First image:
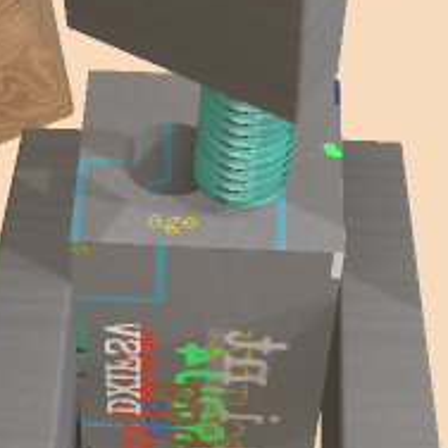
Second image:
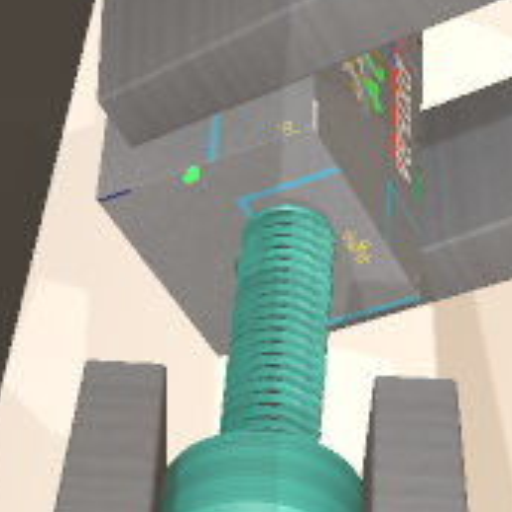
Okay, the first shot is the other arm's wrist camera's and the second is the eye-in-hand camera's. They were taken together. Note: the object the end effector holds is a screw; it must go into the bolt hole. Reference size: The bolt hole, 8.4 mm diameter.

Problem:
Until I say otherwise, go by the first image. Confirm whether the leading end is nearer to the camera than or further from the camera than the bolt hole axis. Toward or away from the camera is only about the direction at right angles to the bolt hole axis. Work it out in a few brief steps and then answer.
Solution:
The first image: leading end at (240, 175), bolt hole at (171, 158)
The second image: leading end at (288, 236), bolt hole at (283, 272)
Let g be the gap along the axis, d the offset away from the first image's camera, and s the offset to the right in the first image
s ≈ 5.8 mm
In the first image it looks -1.3 mm out along the axis: 0.67 g + 0.74 d - 0.02 s = -1.3
In the second image it looks 0.3 mm across the axis (right is positive): -0.88 d - 0.47 s = 0.3
Solving: g = 2.0 mm, d = -3.4 mm
Answer: nearer
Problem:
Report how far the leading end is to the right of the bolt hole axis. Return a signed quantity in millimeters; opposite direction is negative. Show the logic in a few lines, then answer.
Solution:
Leading end at (240, 175), bolt hole at (171, 158)
Gap along the axis ≈ 2.0 mm
Pushed straight in, it lands at (239, 191)
Its miss has a component of 68.4 px to the right
Scale that way ≈ 11.87 px/mm
Offset = 68.4 / 11.87 = 5.8 mm
Answer: 5.8
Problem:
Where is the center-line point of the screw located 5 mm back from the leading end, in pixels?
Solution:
(245, 133)
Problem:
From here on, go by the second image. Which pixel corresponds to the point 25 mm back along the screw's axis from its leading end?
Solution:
(266, 470)
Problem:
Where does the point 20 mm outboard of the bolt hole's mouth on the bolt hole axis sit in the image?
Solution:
(272, 457)
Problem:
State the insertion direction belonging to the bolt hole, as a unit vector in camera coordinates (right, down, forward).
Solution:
[0.08, -0.83, 0.56]
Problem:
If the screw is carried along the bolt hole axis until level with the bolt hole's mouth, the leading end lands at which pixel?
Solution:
(289, 218)
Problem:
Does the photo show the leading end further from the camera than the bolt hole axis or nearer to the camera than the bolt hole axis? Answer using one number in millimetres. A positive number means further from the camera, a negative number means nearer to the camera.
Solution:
-6.7
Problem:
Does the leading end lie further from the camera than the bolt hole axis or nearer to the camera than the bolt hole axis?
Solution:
nearer
